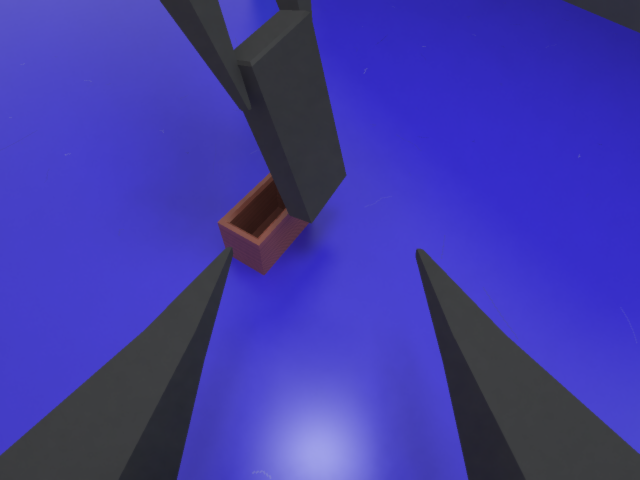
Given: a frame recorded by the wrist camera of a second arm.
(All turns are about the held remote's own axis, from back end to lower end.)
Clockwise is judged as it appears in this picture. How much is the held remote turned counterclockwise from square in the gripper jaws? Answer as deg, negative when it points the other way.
-3
